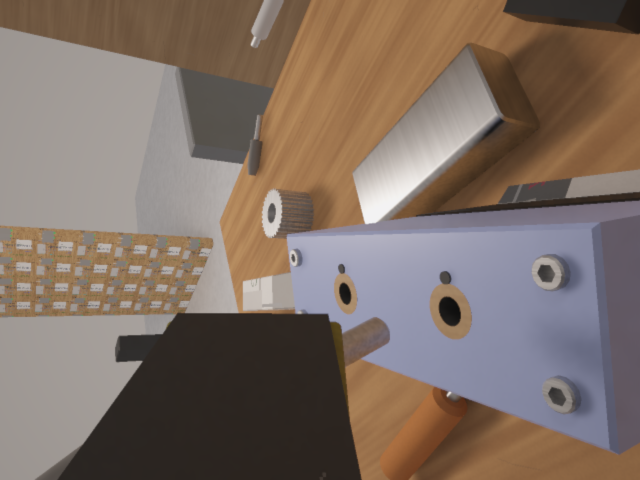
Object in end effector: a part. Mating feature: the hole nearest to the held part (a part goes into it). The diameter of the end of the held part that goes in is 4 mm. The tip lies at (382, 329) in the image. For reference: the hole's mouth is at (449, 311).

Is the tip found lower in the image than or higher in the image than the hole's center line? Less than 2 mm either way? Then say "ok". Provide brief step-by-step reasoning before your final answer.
Tip at (382, 329), hole at (449, 311)
Gap along the axis ≈ 12.5 mm
Pushed straight in, it lands at (449, 311)
Its miss has a component of 0.3 px up in the image
Scale that way ≈ 6.9 px/mm
Offset = 0.3 / 6.9 = 0.0 mm
So: ok
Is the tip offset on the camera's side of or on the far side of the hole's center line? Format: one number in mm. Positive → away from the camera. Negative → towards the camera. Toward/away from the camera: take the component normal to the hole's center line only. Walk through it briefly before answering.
Tip at (382, 329), hole at (449, 311)
Gap along the axis ≈ 12.5 mm
Pushed straight in, it lands at (449, 311)
Its miss has a component of 0.2 px towards the camera
Scale that way ≈ 4.66 px/mm
Offset = 0.2 / 4.66 = 0.0 mm
So: 0.0
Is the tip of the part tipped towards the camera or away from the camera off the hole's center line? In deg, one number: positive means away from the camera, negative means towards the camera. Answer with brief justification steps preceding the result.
If it were straight, the part would be seen about 56° from end-on
It's seen about 55° from end-on
Its rear end leans 56 - 55 = 1° towards the camera, so its tip points away from the camera
So: 1
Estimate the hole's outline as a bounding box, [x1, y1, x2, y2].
[438, 296, 461, 326]
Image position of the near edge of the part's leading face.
(388, 327)
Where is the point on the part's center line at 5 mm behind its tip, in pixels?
(355, 343)
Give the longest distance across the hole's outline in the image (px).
31 px
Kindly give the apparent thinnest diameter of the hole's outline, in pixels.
21 px
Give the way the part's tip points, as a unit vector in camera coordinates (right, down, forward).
[0.80, -0.30, 0.51]
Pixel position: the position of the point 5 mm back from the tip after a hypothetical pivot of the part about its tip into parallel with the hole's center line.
(352, 337)
